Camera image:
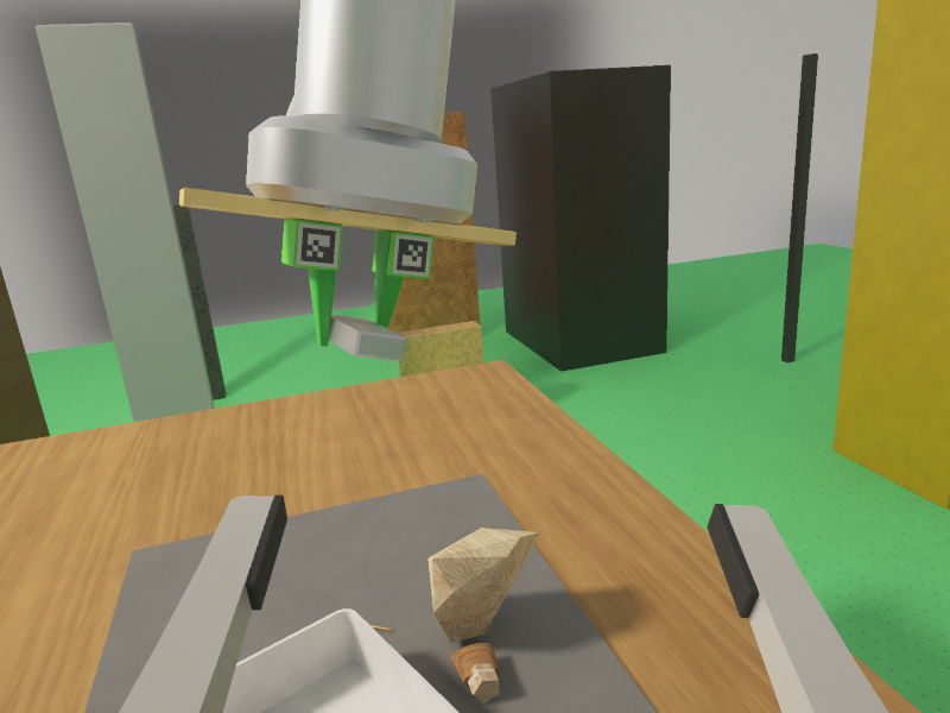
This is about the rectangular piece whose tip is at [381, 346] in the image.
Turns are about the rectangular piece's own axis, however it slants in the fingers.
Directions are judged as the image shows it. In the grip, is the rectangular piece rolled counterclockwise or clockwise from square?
clockwise
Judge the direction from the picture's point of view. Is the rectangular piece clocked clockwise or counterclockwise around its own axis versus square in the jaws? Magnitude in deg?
clockwise, 4°
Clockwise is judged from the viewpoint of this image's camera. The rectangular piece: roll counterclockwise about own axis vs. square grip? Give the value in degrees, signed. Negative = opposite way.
-4
